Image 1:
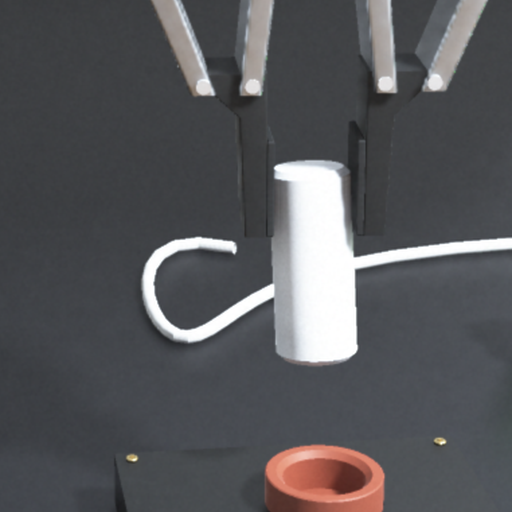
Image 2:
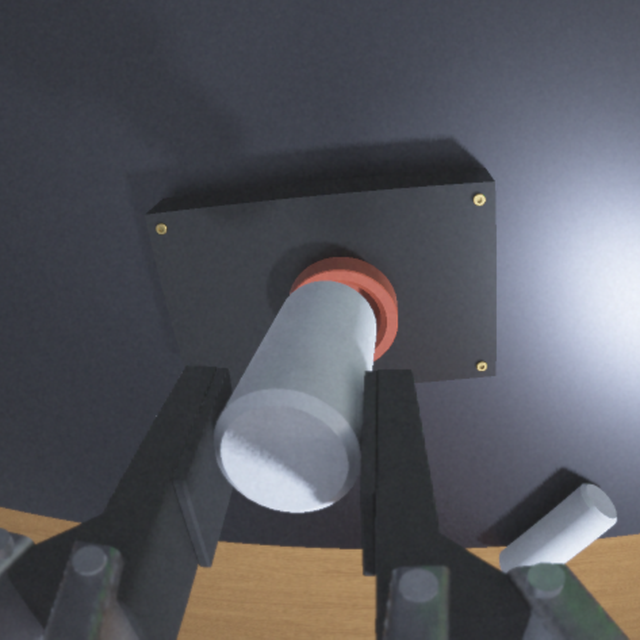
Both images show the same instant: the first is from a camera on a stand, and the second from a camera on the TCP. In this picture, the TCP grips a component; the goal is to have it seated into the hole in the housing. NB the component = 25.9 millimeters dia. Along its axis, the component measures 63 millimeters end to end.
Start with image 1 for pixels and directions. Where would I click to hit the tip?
(316, 355)
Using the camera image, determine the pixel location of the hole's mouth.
(324, 472)
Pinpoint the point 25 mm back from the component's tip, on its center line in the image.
(313, 280)
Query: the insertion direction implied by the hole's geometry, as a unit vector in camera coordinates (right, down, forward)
[0.03, 0.96, 0.28]
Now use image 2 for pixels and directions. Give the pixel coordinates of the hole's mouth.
(340, 322)
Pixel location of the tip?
(327, 324)
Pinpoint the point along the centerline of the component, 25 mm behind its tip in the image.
(314, 365)
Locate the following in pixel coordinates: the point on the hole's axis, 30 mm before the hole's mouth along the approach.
(334, 373)
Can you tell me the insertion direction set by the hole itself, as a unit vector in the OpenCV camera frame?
[0.00, -0.41, 0.91]
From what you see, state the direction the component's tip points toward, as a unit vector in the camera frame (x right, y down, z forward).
[0.04, -0.29, 0.96]
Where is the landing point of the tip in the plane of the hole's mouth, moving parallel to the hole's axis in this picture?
(336, 274)
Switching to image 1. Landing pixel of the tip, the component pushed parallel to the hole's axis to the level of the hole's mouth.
(314, 446)
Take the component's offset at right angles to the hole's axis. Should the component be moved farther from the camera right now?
No
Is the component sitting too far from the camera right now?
Yes
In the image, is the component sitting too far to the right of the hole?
No
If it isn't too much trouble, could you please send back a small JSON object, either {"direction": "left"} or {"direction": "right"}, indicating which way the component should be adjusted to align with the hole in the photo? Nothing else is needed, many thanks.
{"direction": "right"}
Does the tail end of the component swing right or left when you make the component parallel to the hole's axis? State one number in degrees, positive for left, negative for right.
-3
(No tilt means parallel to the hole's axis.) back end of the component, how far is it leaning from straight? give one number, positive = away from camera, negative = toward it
+7°
